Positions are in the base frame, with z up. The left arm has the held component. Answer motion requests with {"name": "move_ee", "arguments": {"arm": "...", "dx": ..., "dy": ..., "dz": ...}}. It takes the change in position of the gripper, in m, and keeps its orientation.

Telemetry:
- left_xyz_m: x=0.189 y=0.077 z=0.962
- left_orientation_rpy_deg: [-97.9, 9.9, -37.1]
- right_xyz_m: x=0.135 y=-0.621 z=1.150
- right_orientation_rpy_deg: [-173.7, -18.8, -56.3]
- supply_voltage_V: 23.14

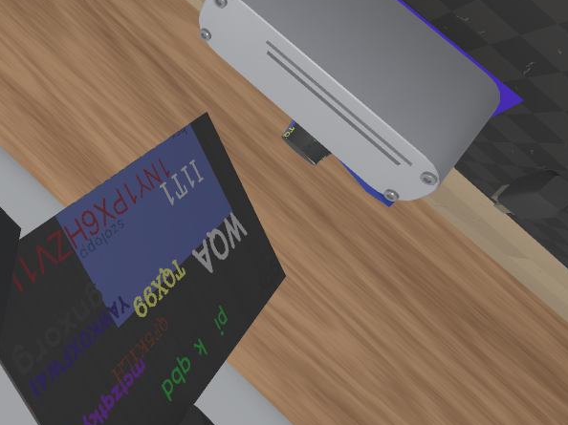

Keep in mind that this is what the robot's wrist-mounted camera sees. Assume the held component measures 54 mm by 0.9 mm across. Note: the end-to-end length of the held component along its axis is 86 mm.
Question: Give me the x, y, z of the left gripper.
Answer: x=0.189 y=0.077 z=0.962
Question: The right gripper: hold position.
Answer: {"name": "move_ee", "arguments": {"arm": "right", "dx": 0.000, "dy": 0.000, "dz": 0.000}}
